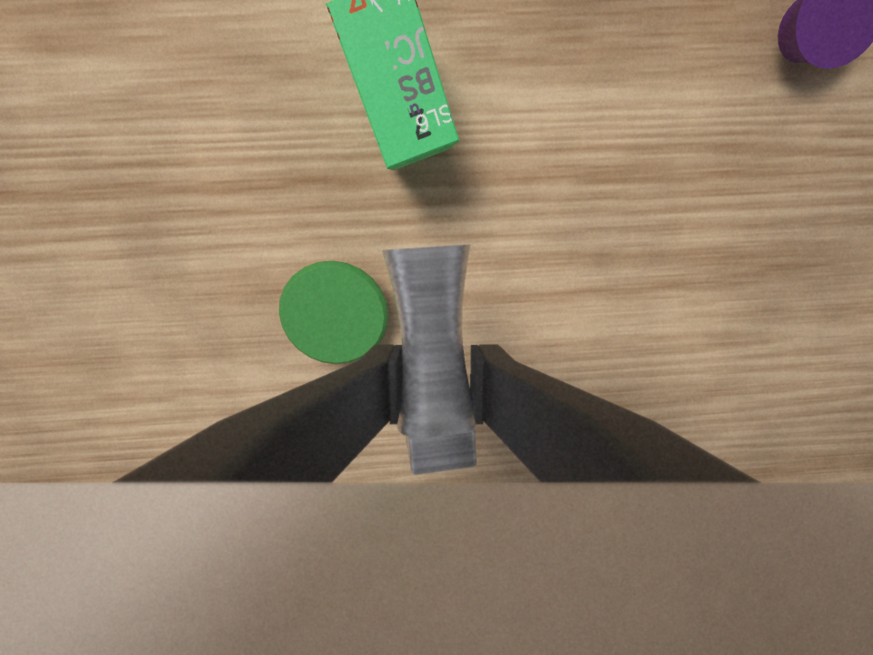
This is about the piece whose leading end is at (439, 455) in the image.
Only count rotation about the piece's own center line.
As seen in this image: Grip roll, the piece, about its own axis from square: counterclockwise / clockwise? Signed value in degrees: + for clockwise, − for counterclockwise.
-8.8

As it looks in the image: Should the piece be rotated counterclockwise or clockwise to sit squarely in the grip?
Clockwise

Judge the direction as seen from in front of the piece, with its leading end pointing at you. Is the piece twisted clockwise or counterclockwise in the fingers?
Clockwise
